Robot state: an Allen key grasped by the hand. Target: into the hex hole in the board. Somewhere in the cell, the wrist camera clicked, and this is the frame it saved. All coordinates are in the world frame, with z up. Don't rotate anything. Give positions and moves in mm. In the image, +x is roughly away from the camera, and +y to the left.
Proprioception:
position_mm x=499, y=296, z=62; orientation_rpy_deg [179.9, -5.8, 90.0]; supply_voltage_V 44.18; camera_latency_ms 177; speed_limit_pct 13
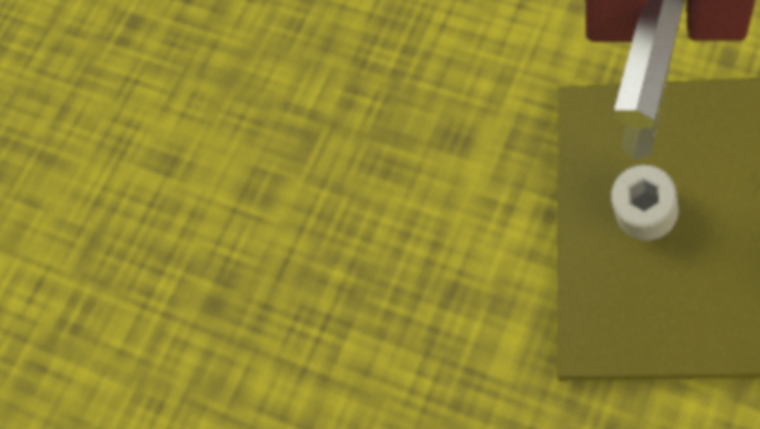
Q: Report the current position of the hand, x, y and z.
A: x=499, y=296, z=62
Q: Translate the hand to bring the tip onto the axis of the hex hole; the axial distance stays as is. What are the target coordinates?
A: x=495, y=296, z=62
